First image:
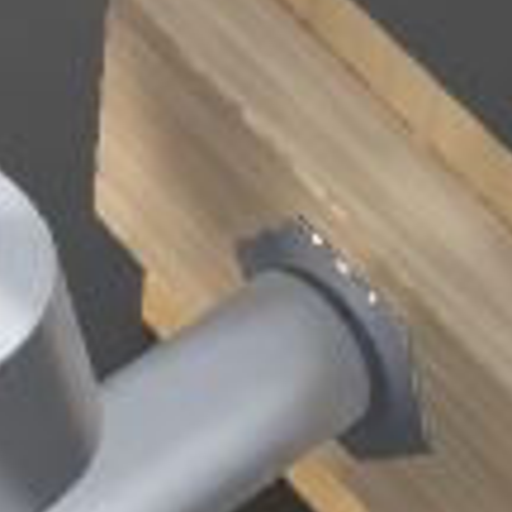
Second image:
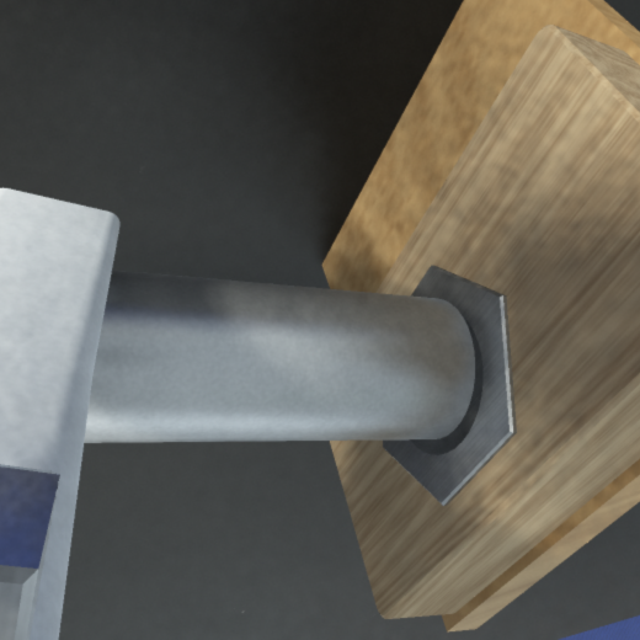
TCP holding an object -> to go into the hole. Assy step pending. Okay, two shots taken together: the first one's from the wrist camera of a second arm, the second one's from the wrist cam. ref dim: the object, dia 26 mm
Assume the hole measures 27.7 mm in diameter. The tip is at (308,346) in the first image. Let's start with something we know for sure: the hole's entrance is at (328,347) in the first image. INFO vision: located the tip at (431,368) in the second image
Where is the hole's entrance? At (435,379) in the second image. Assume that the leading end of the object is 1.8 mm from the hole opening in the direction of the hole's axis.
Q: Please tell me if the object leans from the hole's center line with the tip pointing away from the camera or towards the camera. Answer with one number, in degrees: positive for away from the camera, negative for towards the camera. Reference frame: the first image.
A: +2
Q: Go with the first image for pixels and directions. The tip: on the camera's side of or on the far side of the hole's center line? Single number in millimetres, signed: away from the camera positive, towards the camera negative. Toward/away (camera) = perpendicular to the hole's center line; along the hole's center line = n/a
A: +1.6
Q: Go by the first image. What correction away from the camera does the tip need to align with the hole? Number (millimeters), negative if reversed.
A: -1.6
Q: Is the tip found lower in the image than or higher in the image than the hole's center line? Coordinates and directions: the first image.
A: higher
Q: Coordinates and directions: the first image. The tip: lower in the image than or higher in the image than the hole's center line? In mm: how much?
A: higher, 1.7 mm
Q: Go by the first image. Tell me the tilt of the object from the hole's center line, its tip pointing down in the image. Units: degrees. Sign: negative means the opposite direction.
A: -1
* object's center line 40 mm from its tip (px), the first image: (104,491)
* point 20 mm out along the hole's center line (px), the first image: (224,417)
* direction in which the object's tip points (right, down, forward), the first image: [0.79, -0.54, 0.31]
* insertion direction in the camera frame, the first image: [0.81, -0.52, 0.27]
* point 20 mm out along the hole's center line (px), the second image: (341,372)
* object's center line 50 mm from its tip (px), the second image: (164,357)
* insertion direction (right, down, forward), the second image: [0.90, 0.11, 0.42]
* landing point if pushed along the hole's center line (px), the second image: (439,368)
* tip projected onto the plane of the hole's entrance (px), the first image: (317,340)
